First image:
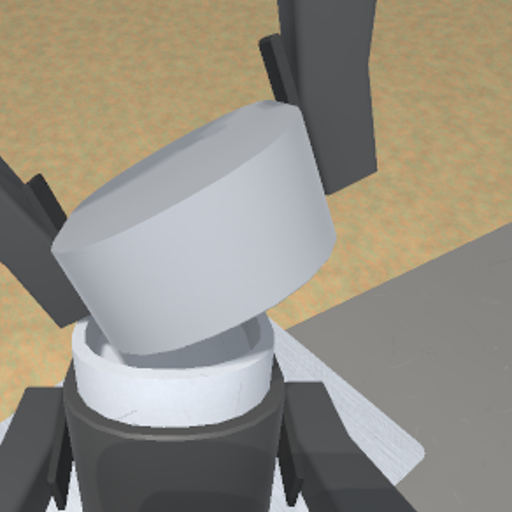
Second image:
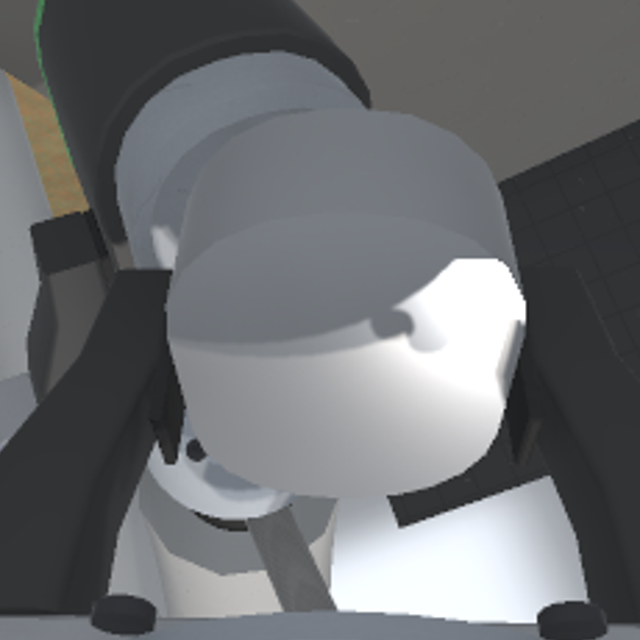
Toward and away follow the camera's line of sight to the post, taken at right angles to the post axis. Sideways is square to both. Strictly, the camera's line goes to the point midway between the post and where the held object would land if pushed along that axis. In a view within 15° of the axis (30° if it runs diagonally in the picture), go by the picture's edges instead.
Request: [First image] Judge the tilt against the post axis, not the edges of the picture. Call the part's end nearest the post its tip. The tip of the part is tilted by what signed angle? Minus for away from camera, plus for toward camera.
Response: -2.7°

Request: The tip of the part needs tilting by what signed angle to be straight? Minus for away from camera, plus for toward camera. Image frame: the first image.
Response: +2.7°

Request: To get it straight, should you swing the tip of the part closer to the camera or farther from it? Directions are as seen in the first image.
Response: closer

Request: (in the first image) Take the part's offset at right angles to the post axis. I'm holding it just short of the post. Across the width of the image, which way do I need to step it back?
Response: To the left.

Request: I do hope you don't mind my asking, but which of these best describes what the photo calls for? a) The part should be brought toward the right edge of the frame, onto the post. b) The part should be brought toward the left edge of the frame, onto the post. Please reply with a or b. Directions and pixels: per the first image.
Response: b

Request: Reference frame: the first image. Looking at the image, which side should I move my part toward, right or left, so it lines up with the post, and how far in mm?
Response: Left, 7.5 mm

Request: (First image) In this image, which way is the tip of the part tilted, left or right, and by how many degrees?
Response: Right, 25.2 degrees
